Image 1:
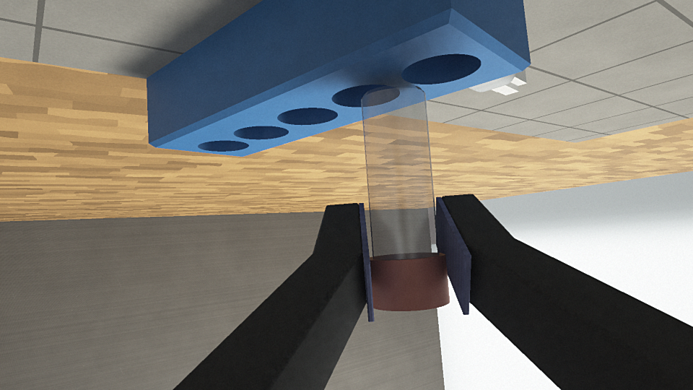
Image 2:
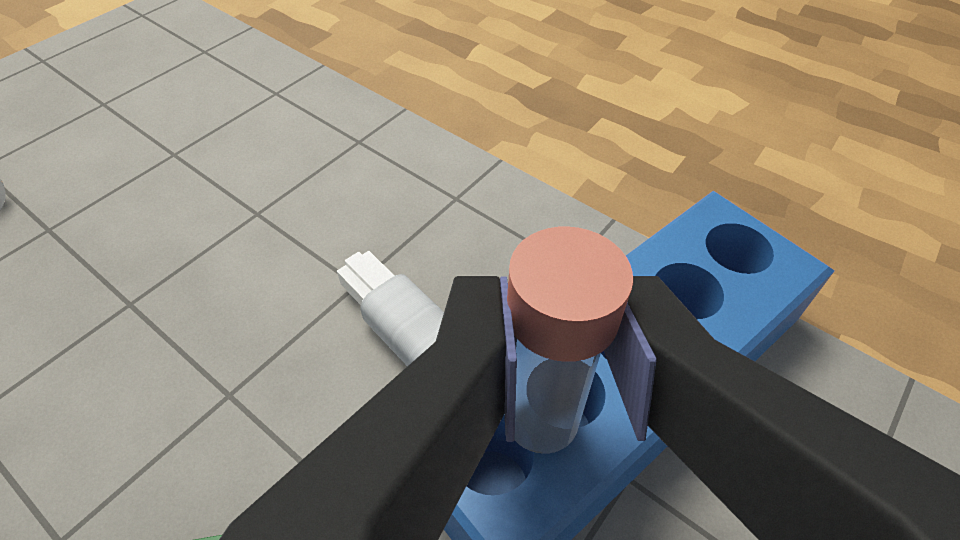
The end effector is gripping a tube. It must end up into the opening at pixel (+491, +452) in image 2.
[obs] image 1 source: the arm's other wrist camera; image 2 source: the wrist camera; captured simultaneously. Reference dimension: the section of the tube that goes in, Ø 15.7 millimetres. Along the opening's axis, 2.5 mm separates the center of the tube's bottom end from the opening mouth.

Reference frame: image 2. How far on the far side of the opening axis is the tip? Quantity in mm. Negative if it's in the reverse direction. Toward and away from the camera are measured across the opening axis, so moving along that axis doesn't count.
8
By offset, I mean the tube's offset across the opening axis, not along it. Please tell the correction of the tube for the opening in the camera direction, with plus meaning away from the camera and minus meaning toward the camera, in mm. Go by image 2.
-8 mm
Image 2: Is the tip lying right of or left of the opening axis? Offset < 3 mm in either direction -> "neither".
right
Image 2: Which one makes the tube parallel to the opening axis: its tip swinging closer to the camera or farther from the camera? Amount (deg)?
2.0 degrees farther
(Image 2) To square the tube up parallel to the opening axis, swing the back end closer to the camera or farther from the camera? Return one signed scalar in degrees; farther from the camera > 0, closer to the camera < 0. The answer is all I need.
-2.0
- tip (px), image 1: [392, 93]
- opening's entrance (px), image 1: [440, 70]
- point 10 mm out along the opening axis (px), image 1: [444, 112]
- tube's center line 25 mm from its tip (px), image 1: [400, 195]
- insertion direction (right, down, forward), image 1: [-0.08, -0.99, 0.10]
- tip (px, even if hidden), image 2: [541, 420]
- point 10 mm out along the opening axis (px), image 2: [492, 433]
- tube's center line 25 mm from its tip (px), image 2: [553, 359]
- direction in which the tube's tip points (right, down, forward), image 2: [-0.01, 0.64, 0.76]
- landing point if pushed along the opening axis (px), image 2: [540, 425]
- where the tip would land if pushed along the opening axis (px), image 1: [391, 83]
